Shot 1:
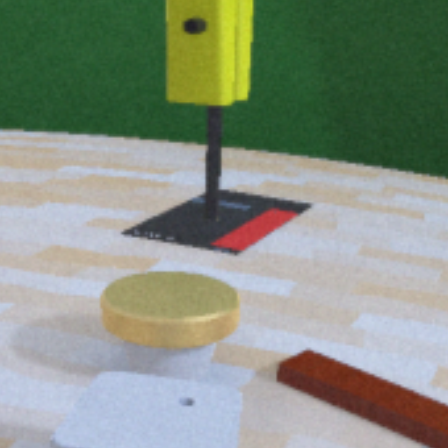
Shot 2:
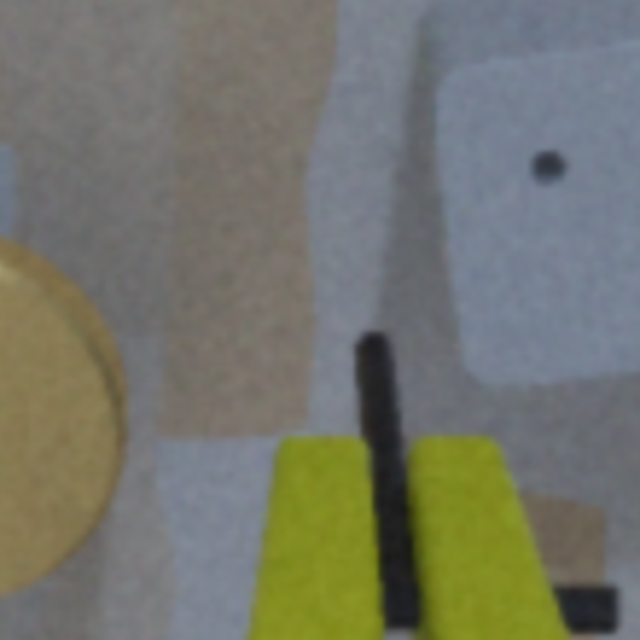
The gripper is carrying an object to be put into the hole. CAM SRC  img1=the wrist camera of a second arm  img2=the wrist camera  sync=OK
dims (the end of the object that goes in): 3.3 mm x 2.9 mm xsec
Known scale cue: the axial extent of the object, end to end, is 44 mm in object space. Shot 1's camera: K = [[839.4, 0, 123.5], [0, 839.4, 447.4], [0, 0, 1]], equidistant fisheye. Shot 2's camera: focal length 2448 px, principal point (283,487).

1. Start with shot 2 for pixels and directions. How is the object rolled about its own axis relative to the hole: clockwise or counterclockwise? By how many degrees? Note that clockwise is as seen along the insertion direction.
Unclear from this view: somewhere between 18° clockwise and 23° counterclockwise. I'd look again from closer, or from another side.
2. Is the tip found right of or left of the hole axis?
Left
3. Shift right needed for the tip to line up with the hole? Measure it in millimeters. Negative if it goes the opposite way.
18.4
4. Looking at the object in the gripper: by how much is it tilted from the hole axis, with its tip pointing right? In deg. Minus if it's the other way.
0
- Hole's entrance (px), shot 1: (185,401)
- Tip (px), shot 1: (211,218)
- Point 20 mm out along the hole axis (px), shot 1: (188,317)
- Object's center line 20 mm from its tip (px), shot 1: (214,129)
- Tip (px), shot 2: (373,346)
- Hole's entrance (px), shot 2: (548,169)
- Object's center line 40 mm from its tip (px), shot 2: (395,586)
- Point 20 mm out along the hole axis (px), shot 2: (571,247)
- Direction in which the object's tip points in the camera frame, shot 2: [-0.01, -0.47, 0.89]
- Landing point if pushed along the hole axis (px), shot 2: (357,191)
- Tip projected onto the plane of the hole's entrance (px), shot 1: (205,366)
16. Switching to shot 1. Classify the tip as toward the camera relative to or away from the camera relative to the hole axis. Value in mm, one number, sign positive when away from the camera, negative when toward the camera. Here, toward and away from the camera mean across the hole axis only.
18.0
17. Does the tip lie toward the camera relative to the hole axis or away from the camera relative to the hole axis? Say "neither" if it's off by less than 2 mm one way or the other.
Away
